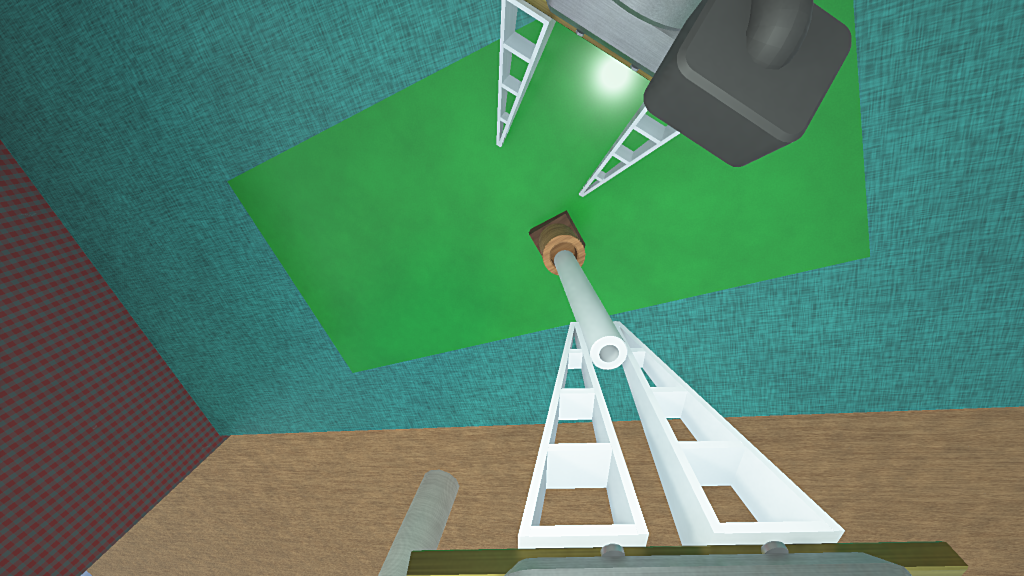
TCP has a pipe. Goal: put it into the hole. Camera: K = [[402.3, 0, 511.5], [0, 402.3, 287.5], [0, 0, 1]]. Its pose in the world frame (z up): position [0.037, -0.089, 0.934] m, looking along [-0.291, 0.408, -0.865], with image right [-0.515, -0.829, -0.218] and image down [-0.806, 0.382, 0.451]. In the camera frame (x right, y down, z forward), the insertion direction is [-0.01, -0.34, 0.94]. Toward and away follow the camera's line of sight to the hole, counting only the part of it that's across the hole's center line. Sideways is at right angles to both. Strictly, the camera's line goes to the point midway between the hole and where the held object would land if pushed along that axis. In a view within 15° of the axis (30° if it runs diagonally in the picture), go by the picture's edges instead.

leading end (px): [564, 260]
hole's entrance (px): [564, 255]
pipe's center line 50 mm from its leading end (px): [575, 283]
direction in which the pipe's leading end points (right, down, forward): [-0.01, -0.33, 0.94]
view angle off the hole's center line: 17°
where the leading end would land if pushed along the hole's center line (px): [564, 260]
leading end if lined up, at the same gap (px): [564, 256]
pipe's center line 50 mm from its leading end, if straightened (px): [575, 283]
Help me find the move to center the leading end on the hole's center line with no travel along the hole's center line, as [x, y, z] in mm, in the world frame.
[3.0, -1.2, -0.3]
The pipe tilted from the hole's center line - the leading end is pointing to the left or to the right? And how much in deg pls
0°
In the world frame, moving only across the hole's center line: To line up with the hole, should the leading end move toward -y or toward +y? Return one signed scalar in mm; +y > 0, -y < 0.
-1.2
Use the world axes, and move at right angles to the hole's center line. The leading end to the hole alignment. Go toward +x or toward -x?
+x
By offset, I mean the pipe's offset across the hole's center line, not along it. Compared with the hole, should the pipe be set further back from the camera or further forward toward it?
Further forward
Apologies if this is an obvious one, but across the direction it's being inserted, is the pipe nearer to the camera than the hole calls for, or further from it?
further
